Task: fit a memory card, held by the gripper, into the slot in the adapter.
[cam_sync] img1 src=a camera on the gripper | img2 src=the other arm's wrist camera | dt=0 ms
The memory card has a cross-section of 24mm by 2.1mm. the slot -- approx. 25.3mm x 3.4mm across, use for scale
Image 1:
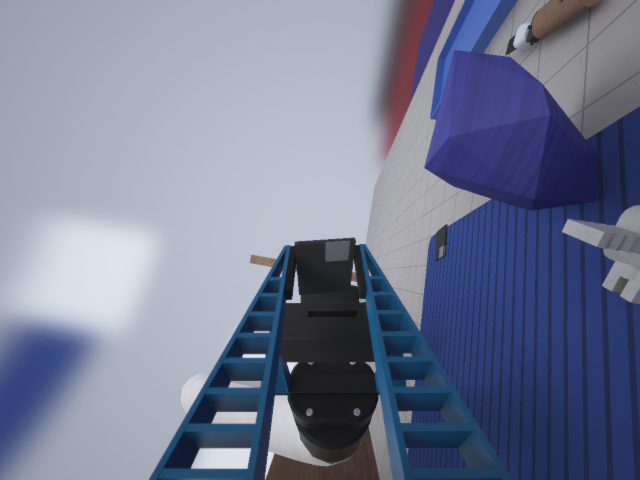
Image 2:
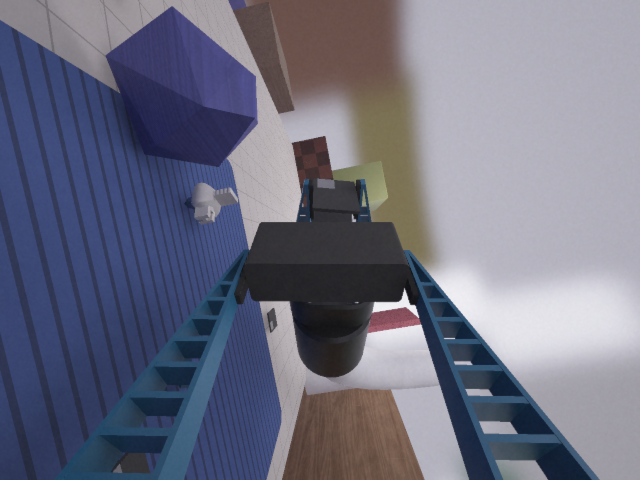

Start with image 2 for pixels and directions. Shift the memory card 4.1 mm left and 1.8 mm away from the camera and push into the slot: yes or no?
No. Tilt the memory card's back end 3° away from the camera, pivoting on its leading end. Turn it 6° clockwise, as seen from its back end. Then make that move, and slide it straight in.
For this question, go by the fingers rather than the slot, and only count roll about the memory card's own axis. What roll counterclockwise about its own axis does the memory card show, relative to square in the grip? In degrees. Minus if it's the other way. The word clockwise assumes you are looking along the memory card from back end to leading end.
6
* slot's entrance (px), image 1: [332, 313]
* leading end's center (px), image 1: [324, 291]
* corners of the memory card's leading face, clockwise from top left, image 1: [298, 291], [349, 287], [350, 291], [299, 295]
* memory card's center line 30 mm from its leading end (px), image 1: [325, 244]
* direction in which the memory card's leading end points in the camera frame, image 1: [0.00, 0.74, 0.67]
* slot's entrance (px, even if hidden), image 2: [328, 234]
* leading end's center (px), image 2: [336, 211]
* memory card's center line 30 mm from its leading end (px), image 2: [334, 183]
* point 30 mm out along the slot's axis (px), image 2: [328, 202]
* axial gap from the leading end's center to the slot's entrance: 16.9 mm
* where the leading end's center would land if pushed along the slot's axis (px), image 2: [337, 230]
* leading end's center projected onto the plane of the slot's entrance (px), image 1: [324, 310]
